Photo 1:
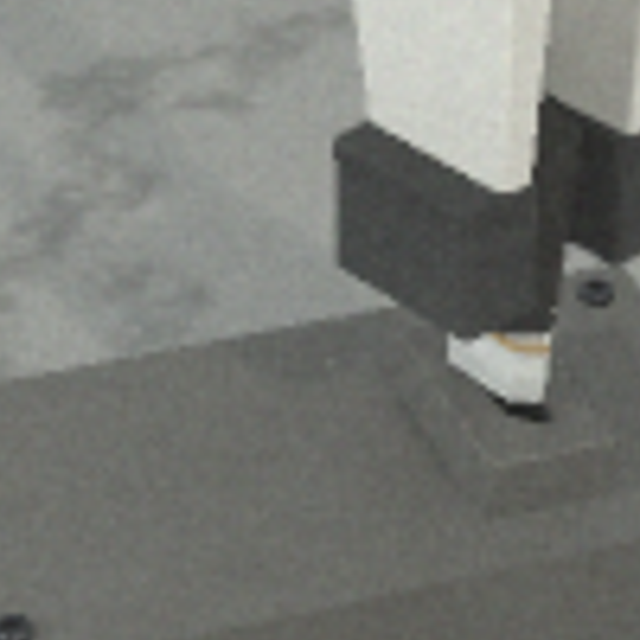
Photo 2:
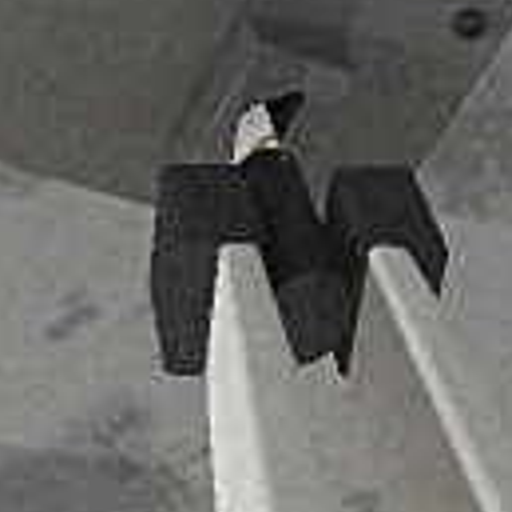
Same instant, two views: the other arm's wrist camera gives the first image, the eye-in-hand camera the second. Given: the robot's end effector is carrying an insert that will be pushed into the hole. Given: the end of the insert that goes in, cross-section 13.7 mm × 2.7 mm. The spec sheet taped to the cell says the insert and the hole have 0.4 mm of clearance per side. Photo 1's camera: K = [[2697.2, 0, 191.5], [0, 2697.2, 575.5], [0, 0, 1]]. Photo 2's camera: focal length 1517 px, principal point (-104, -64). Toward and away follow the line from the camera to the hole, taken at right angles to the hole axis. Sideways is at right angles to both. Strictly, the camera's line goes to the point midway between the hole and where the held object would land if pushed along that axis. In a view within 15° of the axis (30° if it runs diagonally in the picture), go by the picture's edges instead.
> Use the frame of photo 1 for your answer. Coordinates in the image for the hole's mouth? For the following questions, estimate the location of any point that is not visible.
(505, 382)
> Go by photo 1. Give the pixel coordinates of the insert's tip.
(485, 374)
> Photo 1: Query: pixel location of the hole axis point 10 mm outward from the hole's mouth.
(511, 298)
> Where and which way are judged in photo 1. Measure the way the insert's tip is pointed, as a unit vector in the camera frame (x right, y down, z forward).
[-0.03, 0.77, 0.64]
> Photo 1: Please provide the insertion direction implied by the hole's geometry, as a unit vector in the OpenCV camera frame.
[0.01, 0.77, 0.63]
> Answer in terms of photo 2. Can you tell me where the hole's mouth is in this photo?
(263, 136)
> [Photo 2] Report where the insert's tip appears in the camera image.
(245, 145)
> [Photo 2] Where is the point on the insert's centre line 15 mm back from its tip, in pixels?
(274, 229)
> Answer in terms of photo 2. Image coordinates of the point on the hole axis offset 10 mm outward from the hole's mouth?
(280, 187)
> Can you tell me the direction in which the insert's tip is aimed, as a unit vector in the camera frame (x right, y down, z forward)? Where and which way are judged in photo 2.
[-0.03, -0.52, 0.85]
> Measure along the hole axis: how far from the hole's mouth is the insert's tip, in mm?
2.1 mm
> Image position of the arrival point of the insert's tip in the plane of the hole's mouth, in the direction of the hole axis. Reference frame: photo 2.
(242, 135)
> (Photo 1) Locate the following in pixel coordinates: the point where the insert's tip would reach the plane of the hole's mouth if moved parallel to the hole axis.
(484, 391)
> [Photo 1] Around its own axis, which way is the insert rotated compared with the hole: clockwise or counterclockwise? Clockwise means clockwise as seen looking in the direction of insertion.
counterclockwise
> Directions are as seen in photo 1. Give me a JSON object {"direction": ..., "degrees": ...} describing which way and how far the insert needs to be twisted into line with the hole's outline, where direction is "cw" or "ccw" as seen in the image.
{"direction": "cw", "degrees": 20}
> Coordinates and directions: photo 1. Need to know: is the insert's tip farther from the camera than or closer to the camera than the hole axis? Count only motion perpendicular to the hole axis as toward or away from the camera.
closer
